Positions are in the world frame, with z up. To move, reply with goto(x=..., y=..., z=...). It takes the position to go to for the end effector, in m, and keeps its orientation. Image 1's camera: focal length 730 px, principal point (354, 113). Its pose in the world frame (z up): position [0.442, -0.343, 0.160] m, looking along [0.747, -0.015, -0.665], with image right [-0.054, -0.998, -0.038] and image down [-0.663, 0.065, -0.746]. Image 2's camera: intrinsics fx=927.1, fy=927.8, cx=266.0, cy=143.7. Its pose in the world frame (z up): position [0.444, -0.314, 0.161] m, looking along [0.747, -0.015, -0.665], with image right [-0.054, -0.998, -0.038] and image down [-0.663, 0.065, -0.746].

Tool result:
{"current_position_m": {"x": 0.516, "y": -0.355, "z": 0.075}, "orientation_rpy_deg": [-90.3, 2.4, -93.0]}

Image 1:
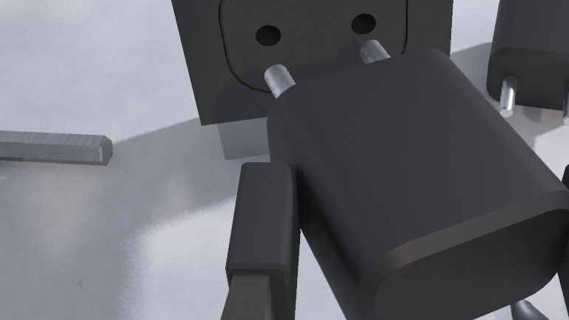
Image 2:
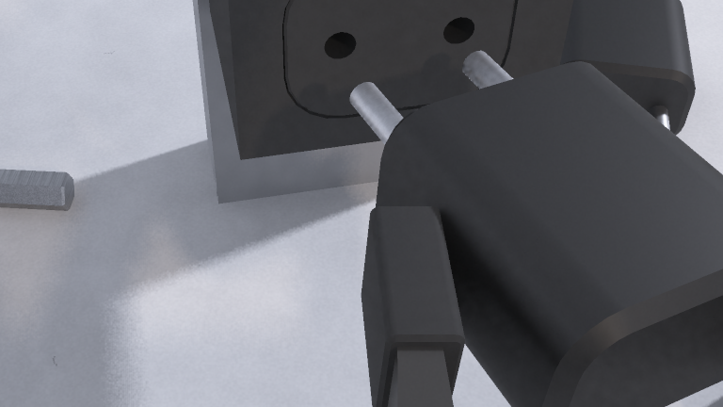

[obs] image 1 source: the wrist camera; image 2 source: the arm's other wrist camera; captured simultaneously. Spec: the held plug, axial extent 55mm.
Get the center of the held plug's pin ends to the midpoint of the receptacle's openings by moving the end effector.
goto(x=0.526, y=-0.354, z=0.075)
